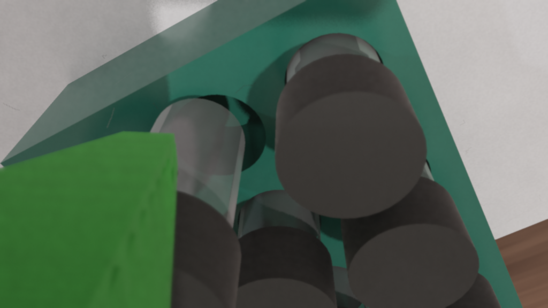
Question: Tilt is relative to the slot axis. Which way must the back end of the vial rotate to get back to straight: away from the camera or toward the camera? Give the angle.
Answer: Away from the camera, 3.4°

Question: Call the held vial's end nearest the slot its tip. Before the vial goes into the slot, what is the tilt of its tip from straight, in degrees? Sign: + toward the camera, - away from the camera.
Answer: -3.4°

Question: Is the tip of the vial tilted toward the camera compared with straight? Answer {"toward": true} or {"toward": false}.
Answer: {"toward": false}

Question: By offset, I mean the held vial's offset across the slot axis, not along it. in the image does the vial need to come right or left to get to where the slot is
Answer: right

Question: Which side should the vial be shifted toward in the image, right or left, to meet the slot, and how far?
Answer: Right, 3.4 mm

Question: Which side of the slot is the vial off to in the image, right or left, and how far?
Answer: Left, 3.4 mm
